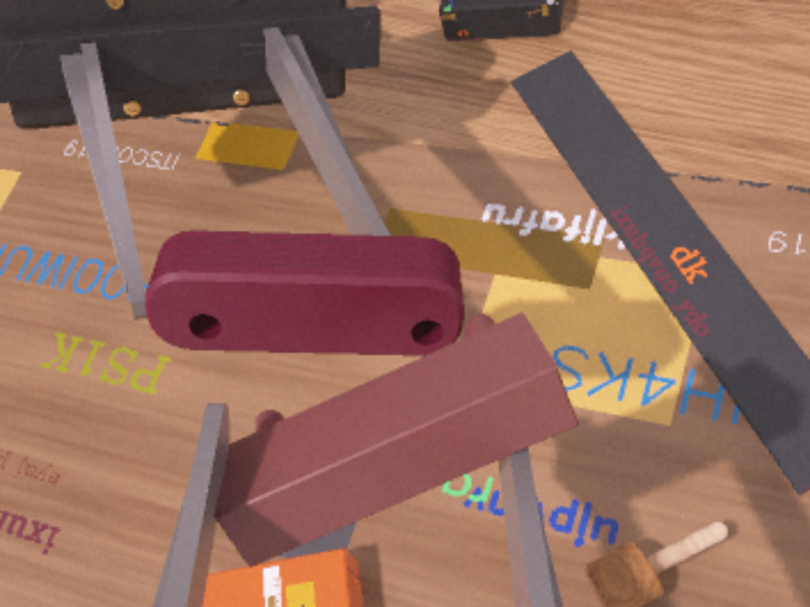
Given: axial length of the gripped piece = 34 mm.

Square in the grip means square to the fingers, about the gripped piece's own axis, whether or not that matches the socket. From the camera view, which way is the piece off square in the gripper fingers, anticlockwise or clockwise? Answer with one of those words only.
anticlockwise
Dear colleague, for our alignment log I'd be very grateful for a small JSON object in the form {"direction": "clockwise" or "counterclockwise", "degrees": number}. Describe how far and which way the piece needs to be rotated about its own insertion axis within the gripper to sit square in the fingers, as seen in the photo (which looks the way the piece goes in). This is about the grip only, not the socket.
{"direction": "clockwise", "degrees": 25.6}
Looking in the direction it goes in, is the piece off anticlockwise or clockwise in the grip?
anticlockwise
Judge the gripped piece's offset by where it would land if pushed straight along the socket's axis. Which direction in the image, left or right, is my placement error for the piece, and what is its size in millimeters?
Right, 11.7 mm
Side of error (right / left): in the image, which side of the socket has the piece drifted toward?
Right
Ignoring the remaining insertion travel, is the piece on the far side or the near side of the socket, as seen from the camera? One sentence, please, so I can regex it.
It is on the far side.
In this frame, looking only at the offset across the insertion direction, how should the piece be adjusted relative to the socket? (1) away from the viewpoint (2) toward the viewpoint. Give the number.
2
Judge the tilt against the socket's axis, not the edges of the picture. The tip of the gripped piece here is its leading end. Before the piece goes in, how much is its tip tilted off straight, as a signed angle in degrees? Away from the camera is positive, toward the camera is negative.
+13.6°
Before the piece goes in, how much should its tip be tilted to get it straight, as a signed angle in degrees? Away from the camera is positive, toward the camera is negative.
-13.6°
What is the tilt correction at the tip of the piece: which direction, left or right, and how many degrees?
Right, 6.2°
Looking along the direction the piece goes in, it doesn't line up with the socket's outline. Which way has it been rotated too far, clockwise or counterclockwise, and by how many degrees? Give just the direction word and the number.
counterclockwise 24.8
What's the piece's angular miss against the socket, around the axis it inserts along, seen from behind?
24.8 degrees counterclockwise
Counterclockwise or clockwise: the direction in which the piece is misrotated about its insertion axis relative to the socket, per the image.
counterclockwise
